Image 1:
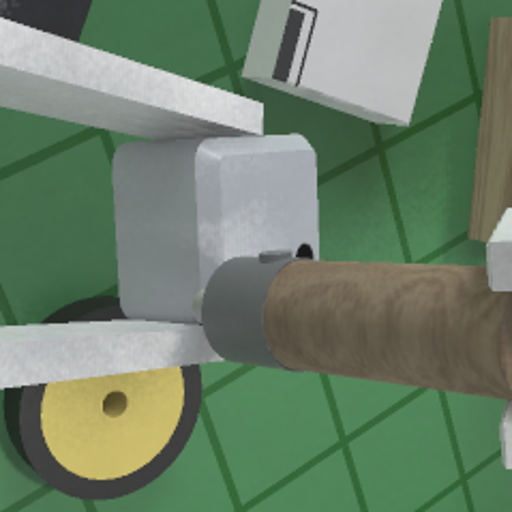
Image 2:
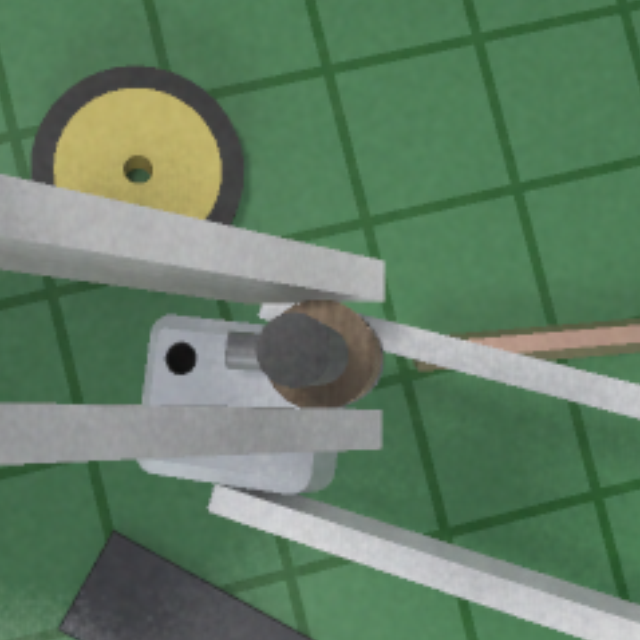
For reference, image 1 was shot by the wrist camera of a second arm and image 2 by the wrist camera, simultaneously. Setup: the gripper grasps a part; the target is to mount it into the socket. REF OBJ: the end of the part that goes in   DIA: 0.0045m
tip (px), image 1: (204, 306)
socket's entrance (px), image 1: (304, 260)
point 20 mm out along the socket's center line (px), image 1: (436, 265)
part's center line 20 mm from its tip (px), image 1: (327, 317)
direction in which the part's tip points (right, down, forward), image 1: [-0.65, -0.03, 0.76]
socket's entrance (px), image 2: (180, 358)
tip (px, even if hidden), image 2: (341, 359)
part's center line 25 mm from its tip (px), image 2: (330, 357)
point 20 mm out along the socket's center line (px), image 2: (127, 349)
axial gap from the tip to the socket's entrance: 0.5 mm
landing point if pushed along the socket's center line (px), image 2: (342, 359)
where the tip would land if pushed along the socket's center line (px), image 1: (201, 306)
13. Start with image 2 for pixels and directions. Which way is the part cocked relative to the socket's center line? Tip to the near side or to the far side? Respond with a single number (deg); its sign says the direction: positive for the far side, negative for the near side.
11
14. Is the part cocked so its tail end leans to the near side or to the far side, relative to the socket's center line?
near side
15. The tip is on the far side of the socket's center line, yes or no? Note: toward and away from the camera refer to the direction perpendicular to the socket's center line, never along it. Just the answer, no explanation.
no
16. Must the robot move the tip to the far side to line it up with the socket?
yes
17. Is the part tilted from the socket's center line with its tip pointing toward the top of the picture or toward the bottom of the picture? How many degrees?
1° up
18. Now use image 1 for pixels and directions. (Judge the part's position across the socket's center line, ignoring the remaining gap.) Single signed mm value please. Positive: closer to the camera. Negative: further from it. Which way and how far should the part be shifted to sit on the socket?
-24.2
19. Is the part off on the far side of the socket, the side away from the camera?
No
